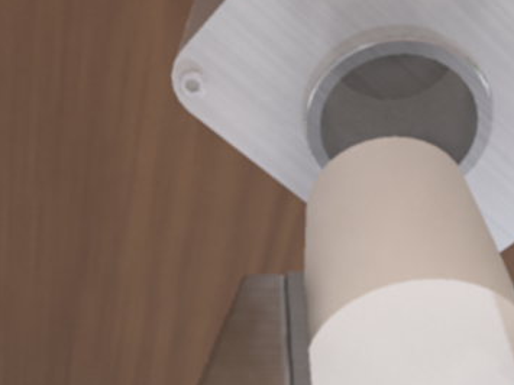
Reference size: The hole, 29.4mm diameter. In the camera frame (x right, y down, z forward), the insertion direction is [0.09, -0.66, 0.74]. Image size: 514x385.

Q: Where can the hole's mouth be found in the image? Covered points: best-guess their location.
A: (398, 126)
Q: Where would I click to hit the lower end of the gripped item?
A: (386, 207)
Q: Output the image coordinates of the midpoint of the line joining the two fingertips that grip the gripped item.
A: (406, 298)
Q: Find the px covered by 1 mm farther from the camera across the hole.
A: 4.7
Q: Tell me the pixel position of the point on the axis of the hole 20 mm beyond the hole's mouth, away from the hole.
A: (401, 186)
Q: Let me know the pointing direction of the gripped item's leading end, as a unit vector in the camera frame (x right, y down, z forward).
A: [0.00, -0.66, 0.75]
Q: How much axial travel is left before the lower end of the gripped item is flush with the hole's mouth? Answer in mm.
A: 28.9 mm
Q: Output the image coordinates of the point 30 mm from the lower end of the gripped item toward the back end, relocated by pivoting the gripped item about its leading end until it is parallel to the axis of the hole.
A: (391, 331)
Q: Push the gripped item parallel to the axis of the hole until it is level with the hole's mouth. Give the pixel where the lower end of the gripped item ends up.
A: (383, 118)
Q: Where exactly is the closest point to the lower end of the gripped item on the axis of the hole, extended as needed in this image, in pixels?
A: (403, 216)
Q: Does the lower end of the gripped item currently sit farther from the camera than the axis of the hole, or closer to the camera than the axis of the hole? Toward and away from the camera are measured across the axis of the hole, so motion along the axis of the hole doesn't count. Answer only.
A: Closer
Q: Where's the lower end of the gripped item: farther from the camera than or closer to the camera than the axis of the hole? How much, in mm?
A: Closer, 2.1 mm
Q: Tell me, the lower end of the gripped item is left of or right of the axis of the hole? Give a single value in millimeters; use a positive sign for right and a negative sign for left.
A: -2.6
